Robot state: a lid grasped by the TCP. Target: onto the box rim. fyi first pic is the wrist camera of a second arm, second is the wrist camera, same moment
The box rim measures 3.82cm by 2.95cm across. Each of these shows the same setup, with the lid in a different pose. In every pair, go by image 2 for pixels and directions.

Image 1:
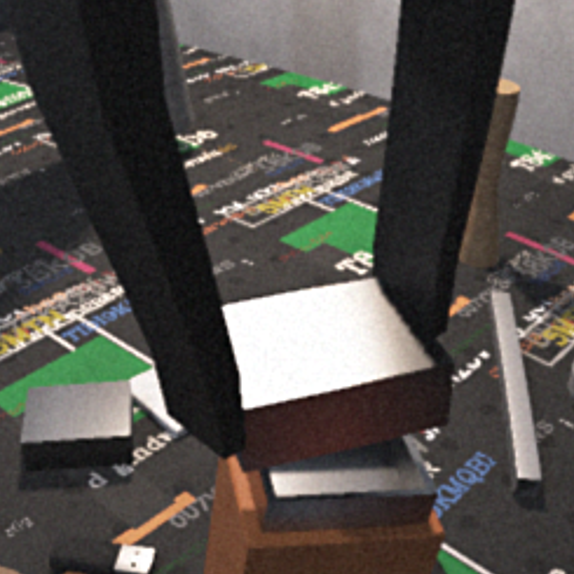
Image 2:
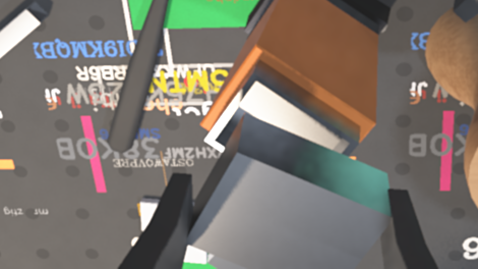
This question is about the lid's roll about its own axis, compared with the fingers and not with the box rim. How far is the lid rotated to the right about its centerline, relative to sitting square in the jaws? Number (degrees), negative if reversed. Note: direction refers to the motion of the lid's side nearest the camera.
23
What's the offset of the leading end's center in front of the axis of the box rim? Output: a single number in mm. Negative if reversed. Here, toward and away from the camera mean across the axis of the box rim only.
-3.2
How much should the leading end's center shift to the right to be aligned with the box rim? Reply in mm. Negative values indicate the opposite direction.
-5.8
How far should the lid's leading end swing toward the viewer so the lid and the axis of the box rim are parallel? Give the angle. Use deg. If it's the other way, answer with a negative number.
-5
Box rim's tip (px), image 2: [280, 141]

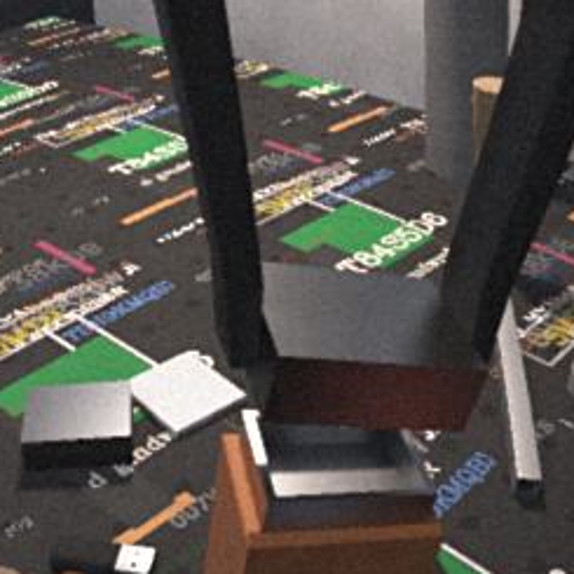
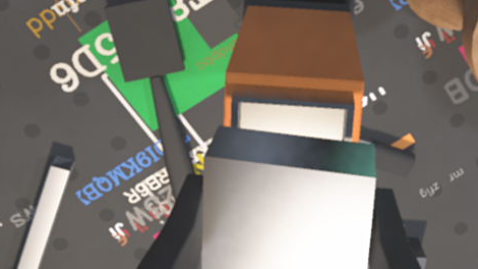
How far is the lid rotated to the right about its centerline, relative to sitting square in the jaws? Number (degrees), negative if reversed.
0
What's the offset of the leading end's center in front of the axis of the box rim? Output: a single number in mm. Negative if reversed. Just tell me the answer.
-3.1
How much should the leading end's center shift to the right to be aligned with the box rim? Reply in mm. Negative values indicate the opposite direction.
-1.3
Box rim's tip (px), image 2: [290, 143]

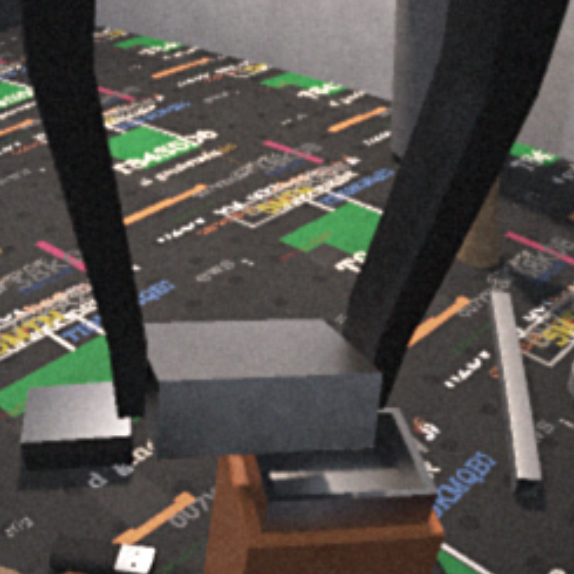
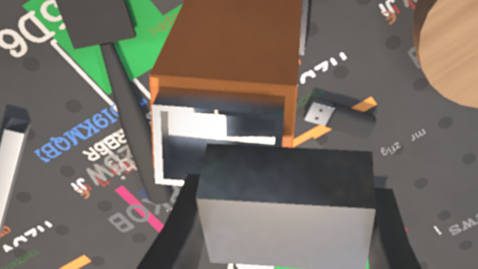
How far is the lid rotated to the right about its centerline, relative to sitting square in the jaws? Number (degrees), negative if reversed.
-3
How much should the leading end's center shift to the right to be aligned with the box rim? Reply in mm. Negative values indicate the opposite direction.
-22.1
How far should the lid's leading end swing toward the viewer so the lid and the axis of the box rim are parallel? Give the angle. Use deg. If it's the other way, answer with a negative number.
-16
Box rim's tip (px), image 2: [217, 150]
